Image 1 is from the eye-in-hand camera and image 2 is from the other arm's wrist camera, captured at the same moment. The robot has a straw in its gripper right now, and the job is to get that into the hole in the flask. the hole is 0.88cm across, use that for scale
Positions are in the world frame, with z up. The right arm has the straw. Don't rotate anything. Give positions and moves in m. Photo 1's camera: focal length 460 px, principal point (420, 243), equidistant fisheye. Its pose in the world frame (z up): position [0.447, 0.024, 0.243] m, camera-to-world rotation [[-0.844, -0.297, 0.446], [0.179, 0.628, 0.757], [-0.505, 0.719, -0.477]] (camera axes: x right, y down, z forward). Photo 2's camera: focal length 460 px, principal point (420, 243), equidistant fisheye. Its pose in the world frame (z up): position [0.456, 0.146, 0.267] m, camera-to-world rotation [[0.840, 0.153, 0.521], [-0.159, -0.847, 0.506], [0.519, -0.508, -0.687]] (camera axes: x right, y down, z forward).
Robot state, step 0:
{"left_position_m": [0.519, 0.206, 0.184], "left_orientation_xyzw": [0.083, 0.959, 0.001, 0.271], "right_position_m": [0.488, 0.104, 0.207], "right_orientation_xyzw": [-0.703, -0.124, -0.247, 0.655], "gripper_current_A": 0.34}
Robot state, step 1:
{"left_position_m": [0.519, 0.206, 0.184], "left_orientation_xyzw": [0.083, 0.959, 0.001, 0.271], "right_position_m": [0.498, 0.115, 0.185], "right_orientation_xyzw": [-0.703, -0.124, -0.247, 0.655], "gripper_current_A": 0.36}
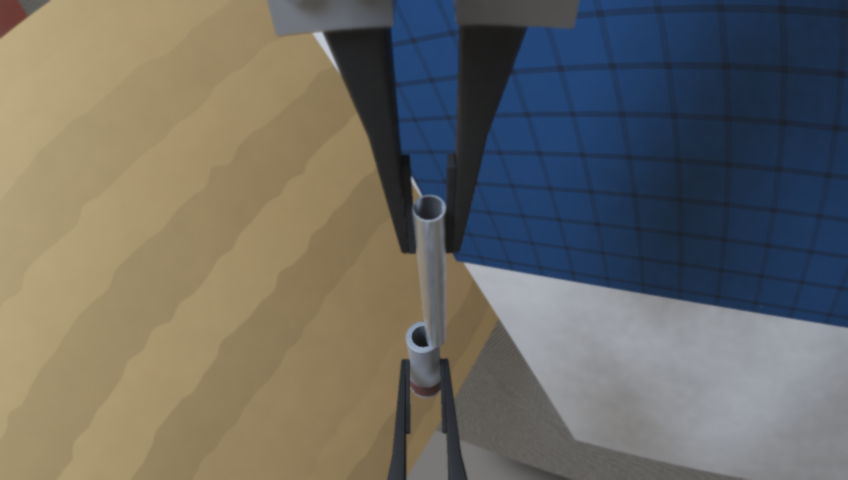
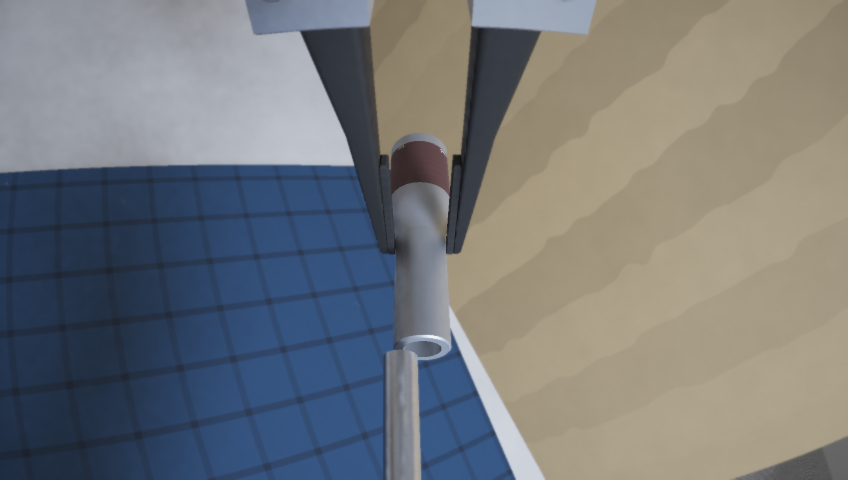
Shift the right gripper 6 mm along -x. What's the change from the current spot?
[-0.006, 0.000, 0.000]
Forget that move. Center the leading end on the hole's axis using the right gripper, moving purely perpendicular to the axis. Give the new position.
[0.503, 0.114, 0.186]
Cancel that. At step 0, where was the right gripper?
[0.488, 0.104, 0.207]
